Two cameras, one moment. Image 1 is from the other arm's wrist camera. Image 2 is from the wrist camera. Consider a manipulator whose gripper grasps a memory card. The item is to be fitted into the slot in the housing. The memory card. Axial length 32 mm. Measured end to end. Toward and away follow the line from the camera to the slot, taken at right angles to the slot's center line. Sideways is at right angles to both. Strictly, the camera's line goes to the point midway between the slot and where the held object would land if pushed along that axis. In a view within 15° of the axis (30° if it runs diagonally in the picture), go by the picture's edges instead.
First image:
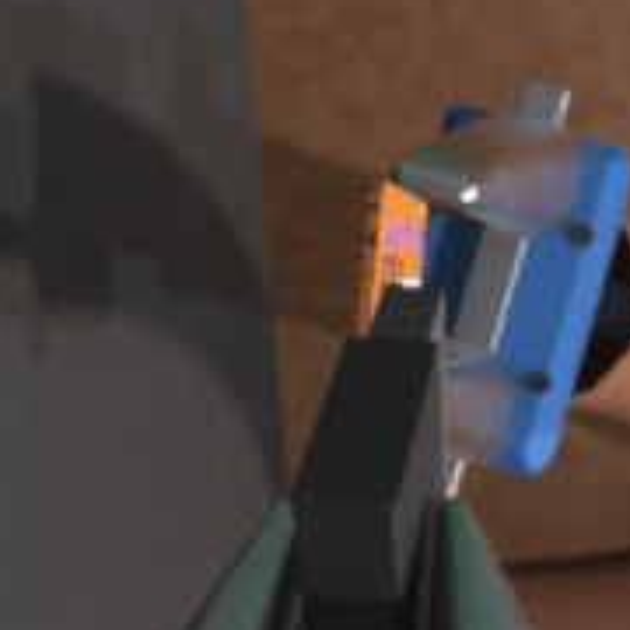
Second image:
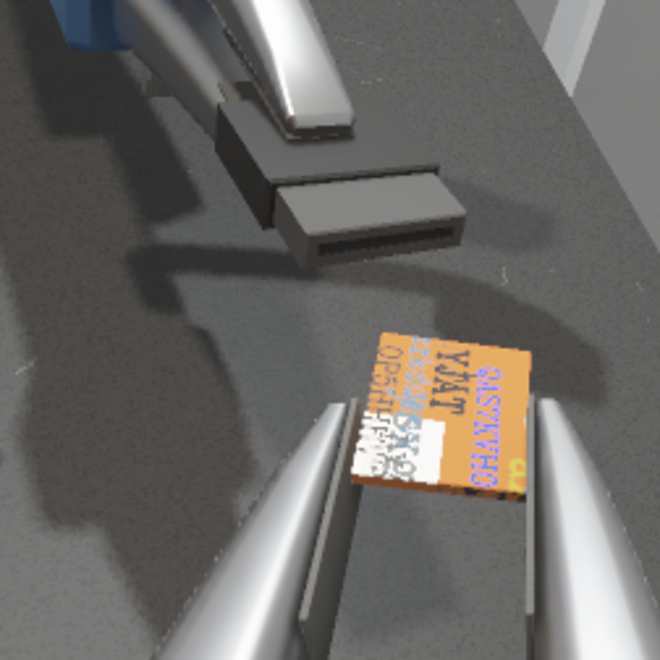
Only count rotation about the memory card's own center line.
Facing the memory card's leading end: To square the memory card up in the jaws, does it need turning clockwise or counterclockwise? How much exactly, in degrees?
Clockwise, 10.4°
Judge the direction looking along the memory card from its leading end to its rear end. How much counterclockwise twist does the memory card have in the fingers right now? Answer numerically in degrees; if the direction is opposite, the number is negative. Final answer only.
10.4
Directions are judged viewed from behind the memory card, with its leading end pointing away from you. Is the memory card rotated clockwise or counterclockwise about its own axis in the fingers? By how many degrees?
Clockwise, 10.4°
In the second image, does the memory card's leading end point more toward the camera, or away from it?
Away
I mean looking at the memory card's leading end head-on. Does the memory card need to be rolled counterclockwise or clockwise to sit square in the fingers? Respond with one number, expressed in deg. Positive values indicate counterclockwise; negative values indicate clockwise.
-10.4
